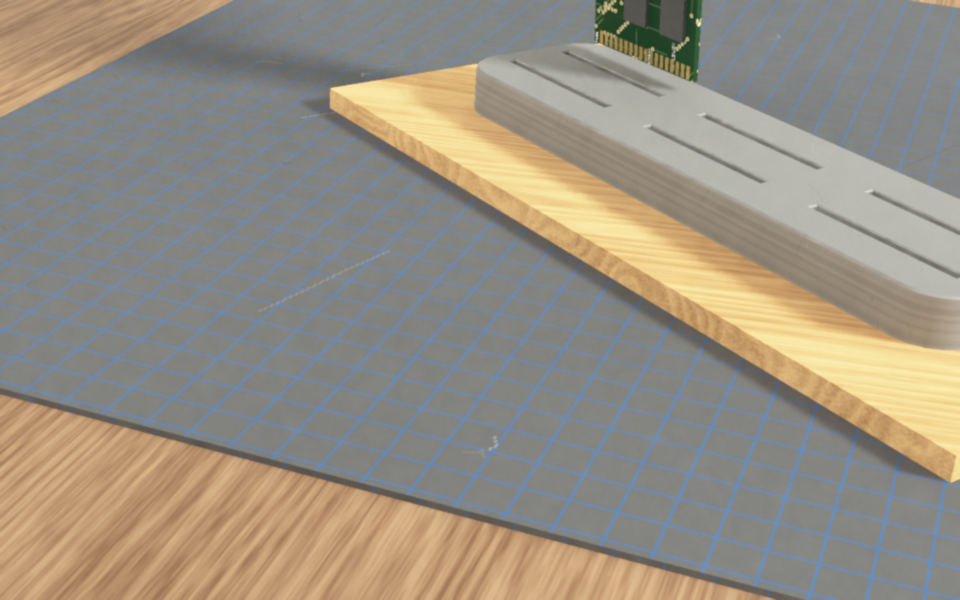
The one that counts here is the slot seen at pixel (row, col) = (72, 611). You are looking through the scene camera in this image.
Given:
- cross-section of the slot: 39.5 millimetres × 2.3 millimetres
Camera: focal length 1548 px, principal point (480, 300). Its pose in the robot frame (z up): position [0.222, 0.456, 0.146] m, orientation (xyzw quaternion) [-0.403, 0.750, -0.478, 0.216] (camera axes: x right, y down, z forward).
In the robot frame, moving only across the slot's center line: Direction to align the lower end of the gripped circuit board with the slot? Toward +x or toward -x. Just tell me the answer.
+x
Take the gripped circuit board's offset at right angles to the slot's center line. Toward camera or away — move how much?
4 mm toward the camera.
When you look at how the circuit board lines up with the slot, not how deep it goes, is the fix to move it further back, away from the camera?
No
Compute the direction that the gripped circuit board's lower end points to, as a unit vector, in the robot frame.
[0.00, -0.09, -1.00]
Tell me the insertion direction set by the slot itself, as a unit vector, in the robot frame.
[0.00, 0.00, -1.00]
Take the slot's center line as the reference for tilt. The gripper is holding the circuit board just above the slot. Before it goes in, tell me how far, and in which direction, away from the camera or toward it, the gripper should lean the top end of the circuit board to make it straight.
3 degrees, away from the camera
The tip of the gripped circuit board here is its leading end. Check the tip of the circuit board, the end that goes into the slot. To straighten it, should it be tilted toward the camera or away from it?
Toward the camera
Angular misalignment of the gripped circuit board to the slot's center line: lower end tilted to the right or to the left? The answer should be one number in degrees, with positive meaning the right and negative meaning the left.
4
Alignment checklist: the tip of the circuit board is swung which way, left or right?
right
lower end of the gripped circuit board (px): (644, 61)
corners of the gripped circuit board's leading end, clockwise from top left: (594, 41), (599, 40), (697, 81), (692, 83)
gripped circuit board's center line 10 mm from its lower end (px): (645, 25)
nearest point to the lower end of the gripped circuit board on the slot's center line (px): (612, 63)
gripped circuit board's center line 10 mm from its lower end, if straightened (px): (648, 24)
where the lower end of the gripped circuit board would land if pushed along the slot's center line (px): (643, 71)
